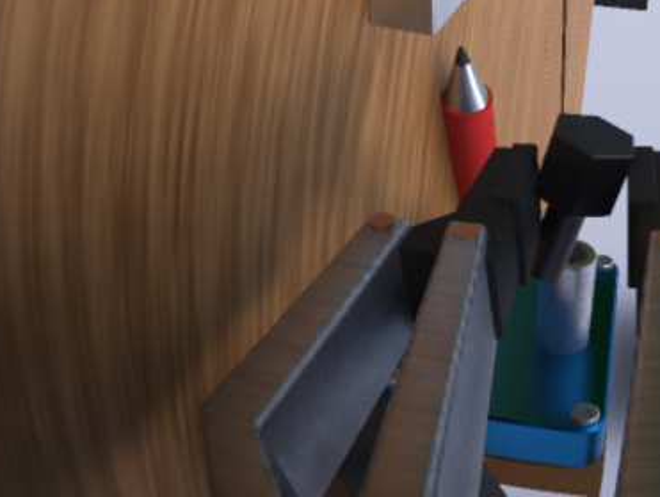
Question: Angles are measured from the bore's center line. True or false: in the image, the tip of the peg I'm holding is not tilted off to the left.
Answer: False

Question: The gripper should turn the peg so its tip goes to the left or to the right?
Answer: So the tip goes to the right.

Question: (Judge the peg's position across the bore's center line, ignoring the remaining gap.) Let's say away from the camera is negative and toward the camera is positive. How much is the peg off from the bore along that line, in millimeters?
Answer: +12 mm

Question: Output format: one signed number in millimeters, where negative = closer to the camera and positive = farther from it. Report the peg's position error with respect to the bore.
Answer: -12

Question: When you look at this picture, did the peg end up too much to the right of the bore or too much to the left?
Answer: left

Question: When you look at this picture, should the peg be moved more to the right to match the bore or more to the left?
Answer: right

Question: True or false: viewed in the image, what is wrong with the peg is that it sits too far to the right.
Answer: False
